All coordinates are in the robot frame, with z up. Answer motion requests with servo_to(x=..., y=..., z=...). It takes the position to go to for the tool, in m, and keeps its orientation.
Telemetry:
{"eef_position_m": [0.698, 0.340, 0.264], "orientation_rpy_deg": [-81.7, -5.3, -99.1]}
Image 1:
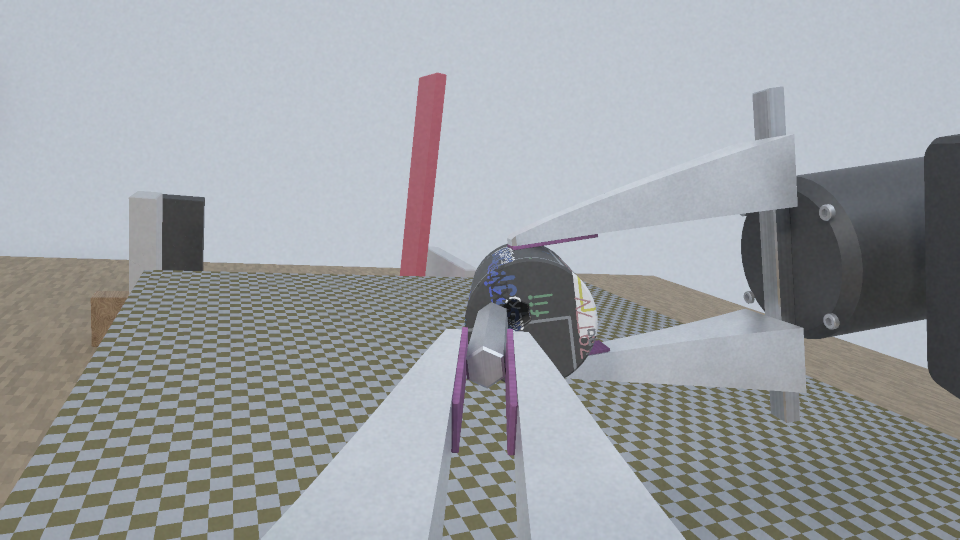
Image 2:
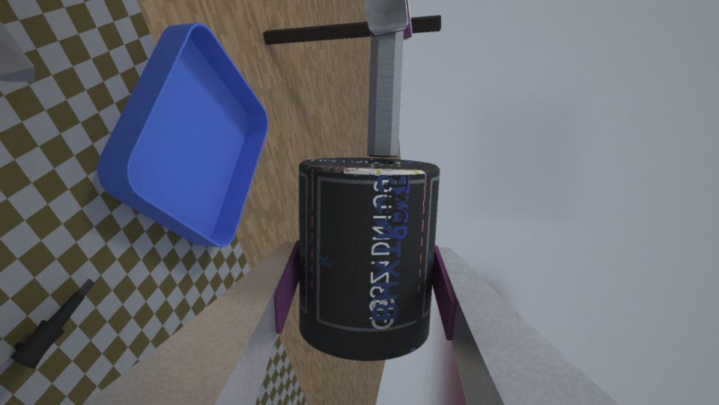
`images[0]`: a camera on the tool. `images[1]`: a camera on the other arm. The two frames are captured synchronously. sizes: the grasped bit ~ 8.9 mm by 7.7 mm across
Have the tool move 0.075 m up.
servo_to(x=0.698, y=0.340, z=0.339)
